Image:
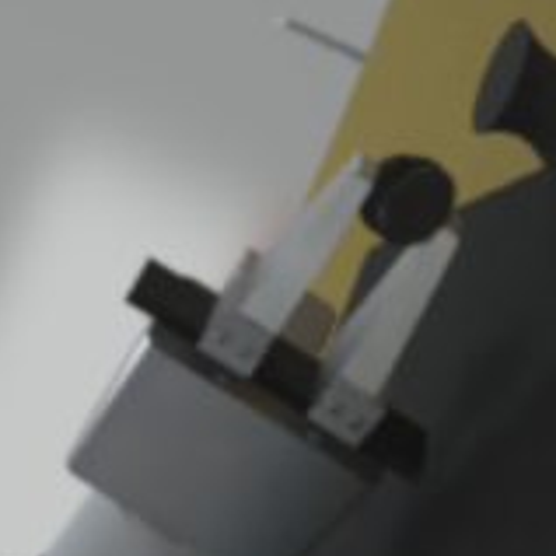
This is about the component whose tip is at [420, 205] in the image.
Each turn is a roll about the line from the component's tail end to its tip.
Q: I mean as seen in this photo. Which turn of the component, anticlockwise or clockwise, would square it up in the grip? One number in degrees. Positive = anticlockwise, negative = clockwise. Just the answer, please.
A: 20
